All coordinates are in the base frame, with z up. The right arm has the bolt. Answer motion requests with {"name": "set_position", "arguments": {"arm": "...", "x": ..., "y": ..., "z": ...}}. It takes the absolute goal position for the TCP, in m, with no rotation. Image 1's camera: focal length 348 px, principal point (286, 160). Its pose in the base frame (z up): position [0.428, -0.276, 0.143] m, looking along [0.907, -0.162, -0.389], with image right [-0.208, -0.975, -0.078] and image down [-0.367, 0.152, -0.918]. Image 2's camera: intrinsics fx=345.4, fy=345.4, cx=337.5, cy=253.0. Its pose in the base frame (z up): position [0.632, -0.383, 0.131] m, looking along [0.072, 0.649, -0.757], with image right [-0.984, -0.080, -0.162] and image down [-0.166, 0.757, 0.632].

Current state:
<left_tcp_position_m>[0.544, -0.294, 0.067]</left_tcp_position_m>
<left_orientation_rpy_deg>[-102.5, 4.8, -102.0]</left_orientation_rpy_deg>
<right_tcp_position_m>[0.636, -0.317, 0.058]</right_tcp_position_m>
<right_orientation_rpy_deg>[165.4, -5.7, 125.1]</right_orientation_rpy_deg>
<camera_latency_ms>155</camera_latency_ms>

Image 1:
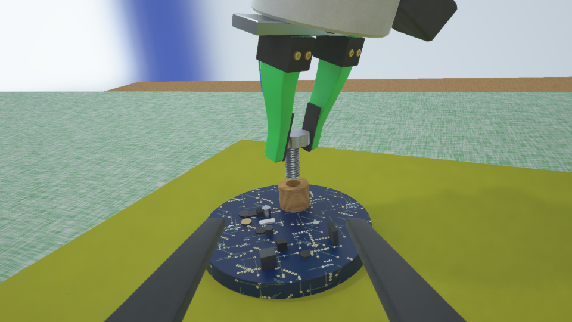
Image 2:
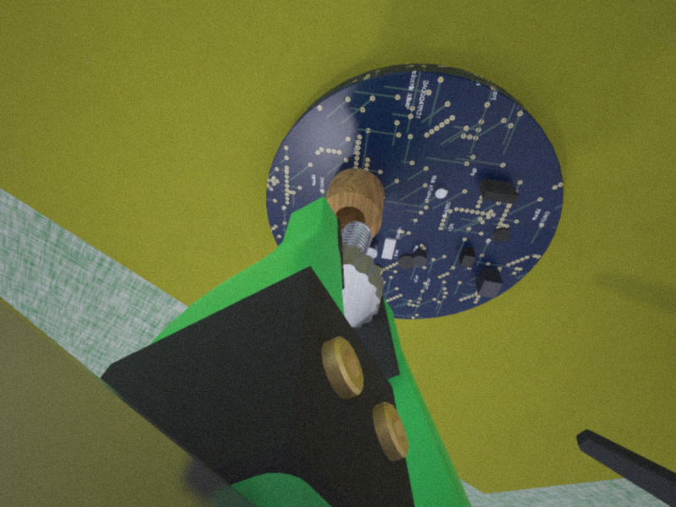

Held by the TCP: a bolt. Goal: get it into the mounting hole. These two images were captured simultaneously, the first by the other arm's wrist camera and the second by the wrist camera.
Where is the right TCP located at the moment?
[0.636, -0.317, 0.058]
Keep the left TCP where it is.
{"name": "set_position", "arguments": {"arm": "left", "x": 0.544, "y": -0.294, "z": 0.067}}
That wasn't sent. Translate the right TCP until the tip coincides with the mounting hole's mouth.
{"name": "set_position", "arguments": {"arm": "right", "x": 0.639, "y": -0.318, "z": 0.051}}
